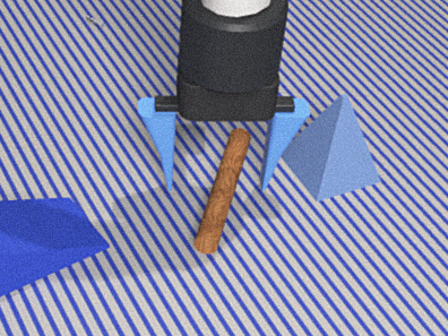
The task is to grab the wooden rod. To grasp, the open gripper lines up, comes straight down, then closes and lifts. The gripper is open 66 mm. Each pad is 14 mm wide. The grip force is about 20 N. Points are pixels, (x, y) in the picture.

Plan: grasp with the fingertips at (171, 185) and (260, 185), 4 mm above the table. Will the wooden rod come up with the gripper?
Yes
